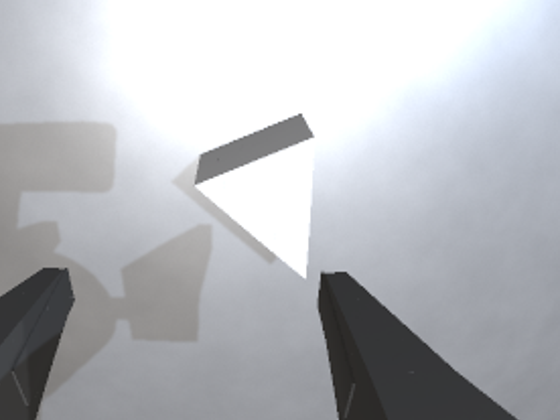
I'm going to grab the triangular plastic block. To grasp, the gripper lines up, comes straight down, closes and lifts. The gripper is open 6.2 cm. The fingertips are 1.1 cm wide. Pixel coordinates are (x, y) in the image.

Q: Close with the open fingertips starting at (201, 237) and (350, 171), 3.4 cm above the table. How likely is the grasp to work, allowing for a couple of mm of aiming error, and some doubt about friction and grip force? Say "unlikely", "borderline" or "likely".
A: borderline
